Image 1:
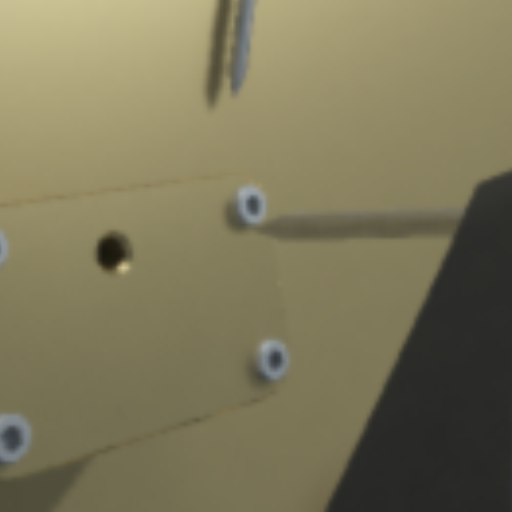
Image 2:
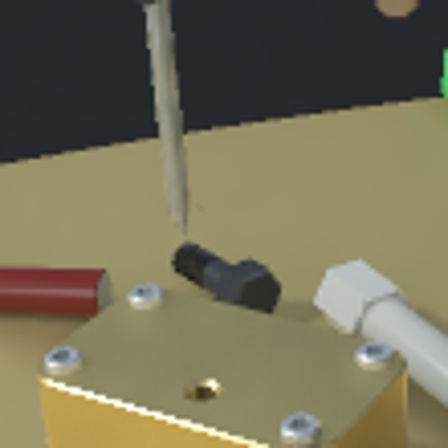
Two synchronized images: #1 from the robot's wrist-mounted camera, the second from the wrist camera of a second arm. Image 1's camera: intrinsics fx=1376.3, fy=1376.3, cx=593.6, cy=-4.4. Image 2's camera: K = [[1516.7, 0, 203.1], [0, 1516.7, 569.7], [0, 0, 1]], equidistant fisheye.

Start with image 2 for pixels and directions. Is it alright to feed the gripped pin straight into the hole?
Not yet. Tilt the gripped pin's tail end 8 deg toward the viewer, pivoting on its tip. Shift the gripped pin 1 mm to the right. Then slide it straight in.
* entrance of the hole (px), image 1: (114, 253)
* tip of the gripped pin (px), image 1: (253, 228)
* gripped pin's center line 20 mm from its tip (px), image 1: (378, 224)
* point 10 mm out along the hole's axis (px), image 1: (162, 245)
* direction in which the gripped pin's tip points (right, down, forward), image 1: [-0.88, 0.11, 0.46]
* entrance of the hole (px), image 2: (201, 390)
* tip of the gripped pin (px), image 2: (182, 237)
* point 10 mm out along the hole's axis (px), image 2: (196, 336)
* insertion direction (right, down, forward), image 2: [0.08, 0.77, 0.63]
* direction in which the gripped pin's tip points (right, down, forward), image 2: [0.10, 0.85, 0.52]
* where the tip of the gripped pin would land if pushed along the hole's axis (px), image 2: (197, 389)
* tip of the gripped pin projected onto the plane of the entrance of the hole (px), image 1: (118, 251)

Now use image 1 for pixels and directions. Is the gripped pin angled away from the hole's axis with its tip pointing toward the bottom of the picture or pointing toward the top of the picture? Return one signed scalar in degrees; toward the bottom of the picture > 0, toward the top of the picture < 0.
-6

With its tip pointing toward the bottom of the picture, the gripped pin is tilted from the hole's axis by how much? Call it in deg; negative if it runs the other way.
-6
